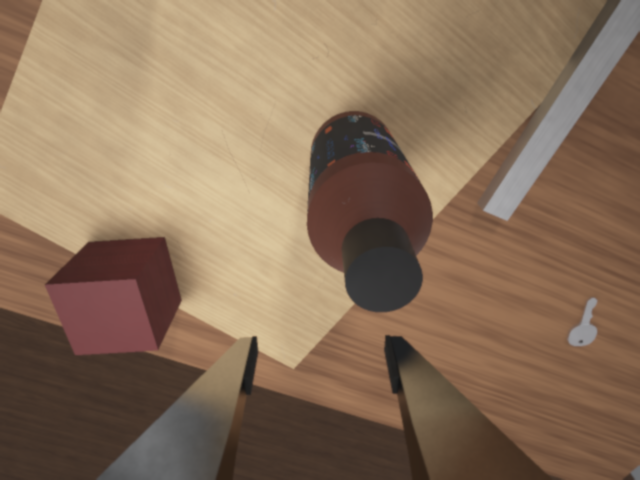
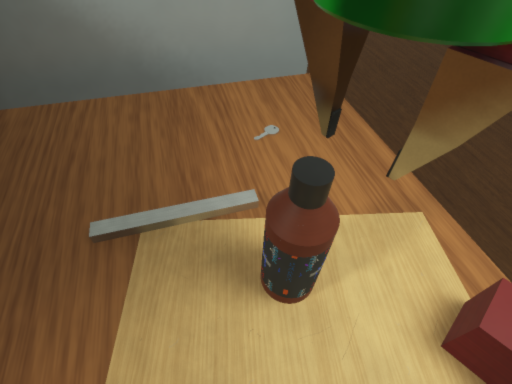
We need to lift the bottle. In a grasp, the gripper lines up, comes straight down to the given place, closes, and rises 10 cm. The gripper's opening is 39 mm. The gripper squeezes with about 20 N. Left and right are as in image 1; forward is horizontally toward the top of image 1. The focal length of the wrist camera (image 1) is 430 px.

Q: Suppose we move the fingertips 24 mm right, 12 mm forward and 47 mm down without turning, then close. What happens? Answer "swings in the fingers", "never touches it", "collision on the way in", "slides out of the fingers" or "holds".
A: holds

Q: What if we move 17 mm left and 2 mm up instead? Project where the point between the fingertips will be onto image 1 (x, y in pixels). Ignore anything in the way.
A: [265, 348]

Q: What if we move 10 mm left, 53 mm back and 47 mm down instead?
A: [298, 362]
